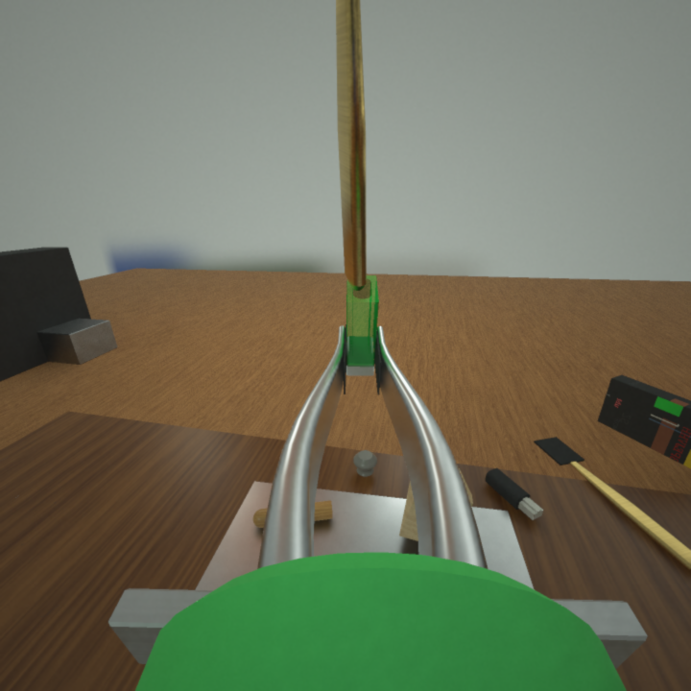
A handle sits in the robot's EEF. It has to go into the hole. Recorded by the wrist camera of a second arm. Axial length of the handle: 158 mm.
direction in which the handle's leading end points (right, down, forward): [0.04, 0.77, 0.63]

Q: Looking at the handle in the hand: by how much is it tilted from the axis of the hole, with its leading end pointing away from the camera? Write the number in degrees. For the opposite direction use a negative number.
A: +0.1

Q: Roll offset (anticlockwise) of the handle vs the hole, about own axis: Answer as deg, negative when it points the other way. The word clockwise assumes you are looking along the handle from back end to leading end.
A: +20.1

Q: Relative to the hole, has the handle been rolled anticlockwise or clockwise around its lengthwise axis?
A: anticlockwise
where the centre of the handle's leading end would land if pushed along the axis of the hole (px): (355, 288)
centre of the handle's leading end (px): (355, 285)
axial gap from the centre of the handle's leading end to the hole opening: 1.4 mm
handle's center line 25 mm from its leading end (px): (353, 230)

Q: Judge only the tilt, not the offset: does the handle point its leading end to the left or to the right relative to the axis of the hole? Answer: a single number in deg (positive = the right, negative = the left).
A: +2.4

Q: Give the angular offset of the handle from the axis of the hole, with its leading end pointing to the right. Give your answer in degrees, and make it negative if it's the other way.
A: +2.4
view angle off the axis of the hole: 60.5°
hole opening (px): (362, 287)
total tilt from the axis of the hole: 2.4°
